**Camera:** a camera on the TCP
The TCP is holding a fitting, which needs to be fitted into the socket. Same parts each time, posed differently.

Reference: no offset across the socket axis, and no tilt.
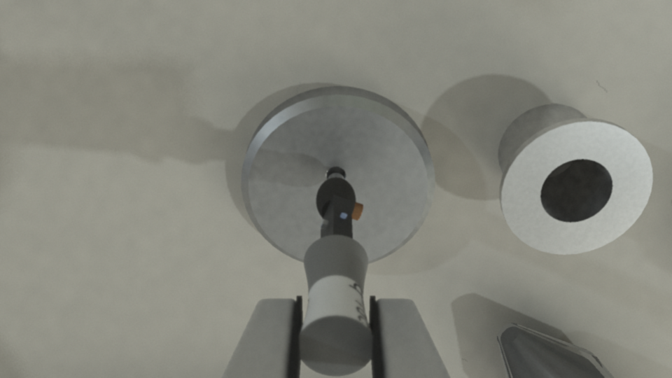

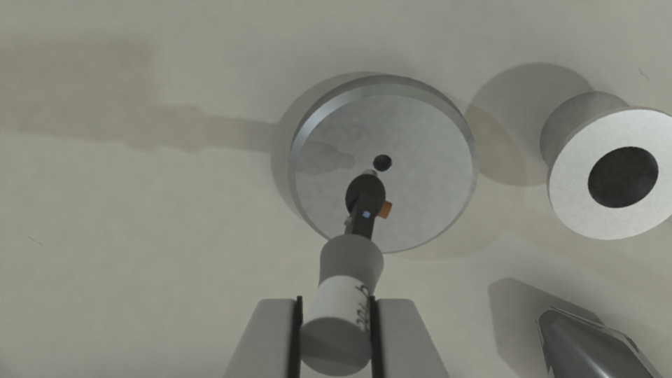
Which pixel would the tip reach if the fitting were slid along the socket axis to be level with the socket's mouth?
(368, 164)
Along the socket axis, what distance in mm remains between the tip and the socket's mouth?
6 mm

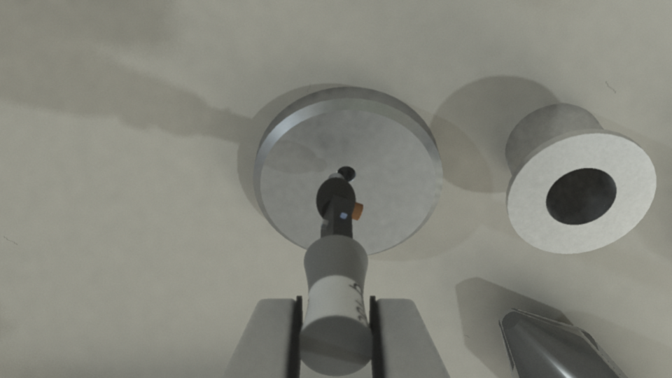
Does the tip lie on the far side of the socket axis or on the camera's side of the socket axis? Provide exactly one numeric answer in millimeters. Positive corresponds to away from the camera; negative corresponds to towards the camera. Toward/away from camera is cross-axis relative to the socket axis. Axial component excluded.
-2
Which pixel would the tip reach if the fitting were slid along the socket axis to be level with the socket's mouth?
(336, 167)
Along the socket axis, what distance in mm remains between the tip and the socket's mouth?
5 mm

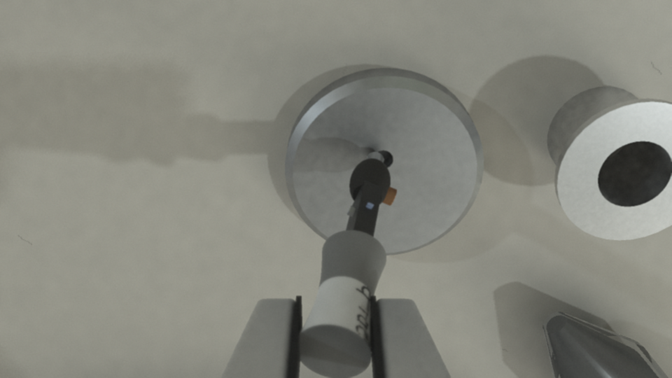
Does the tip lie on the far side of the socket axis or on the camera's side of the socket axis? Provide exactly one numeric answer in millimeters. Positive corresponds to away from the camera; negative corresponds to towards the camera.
-1
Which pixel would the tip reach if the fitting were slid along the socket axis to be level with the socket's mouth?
(375, 155)
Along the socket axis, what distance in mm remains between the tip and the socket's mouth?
2 mm

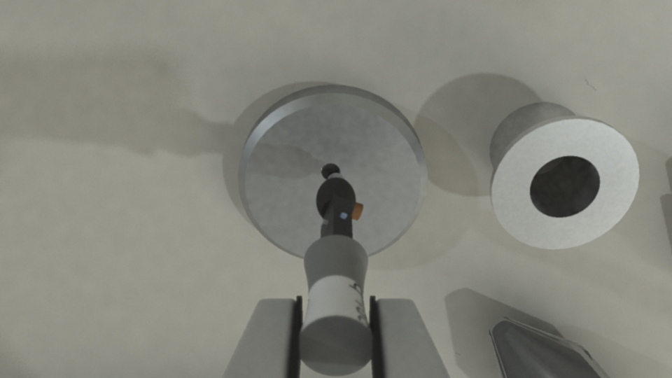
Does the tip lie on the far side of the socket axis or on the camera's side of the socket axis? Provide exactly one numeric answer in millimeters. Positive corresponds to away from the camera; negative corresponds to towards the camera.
-1
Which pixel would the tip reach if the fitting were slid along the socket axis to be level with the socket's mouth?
(336, 169)
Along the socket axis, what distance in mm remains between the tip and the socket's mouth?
6 mm
